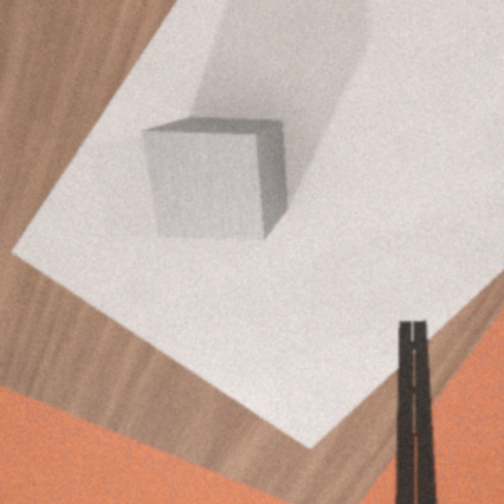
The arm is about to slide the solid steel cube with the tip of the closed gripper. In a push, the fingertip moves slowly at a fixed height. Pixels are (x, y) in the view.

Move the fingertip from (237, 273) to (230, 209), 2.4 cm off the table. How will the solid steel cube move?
It slides along with almost no turn.
